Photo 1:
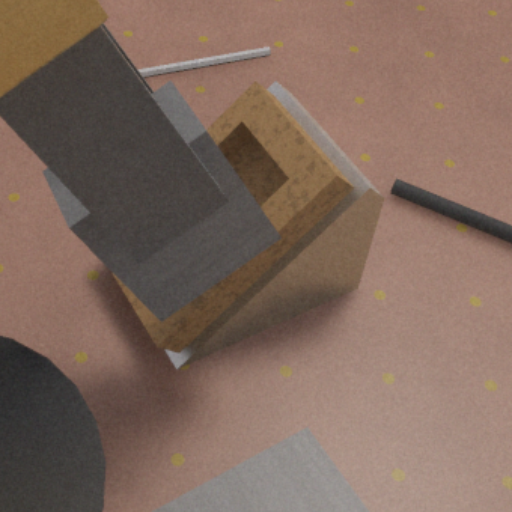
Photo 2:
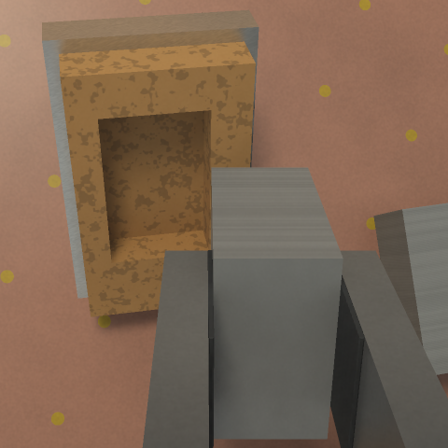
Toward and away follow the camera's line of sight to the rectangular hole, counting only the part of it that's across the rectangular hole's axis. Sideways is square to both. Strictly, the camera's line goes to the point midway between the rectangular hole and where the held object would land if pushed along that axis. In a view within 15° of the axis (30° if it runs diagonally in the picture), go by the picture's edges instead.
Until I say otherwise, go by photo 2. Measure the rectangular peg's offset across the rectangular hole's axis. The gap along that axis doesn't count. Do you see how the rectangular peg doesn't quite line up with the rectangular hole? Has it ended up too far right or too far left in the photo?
It's ended up too far right.

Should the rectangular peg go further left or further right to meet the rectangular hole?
left

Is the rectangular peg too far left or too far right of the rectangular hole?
right

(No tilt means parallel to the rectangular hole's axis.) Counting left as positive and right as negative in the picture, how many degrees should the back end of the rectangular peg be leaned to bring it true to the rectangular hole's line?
-6.2°

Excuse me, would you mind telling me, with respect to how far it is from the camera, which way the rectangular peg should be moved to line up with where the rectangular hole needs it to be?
Nearer the camera

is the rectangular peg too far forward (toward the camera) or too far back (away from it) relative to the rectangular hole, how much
too far back, 10 mm

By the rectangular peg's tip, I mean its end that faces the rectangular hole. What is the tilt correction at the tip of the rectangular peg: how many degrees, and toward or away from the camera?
15.9° toward the camera

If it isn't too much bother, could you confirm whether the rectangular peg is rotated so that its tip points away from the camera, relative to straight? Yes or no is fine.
Yes

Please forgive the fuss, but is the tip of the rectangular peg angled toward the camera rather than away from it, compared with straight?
No
